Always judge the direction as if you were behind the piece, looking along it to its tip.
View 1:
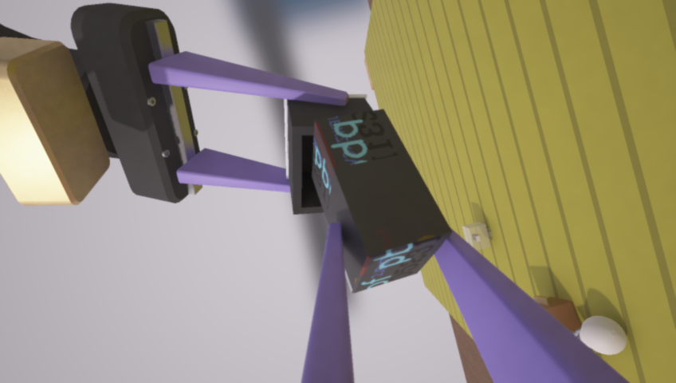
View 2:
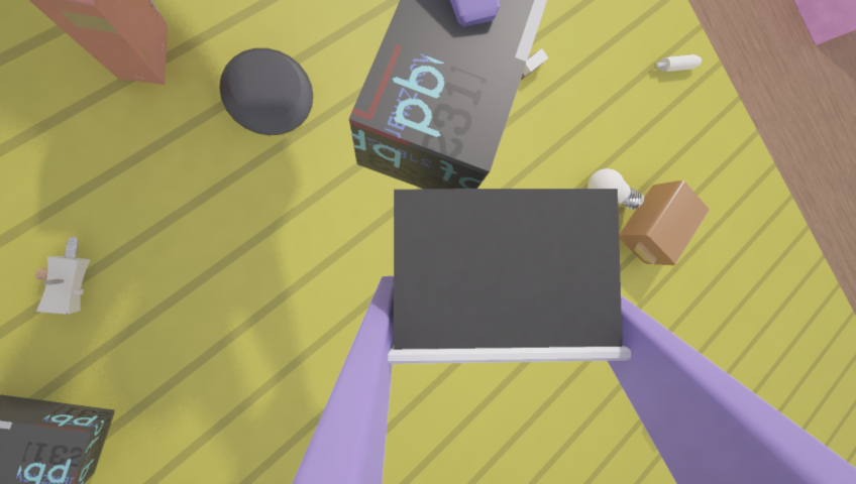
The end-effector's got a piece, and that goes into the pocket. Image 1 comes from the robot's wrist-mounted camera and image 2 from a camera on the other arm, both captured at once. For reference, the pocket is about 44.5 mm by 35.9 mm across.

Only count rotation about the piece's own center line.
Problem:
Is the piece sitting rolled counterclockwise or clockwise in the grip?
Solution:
clockwise
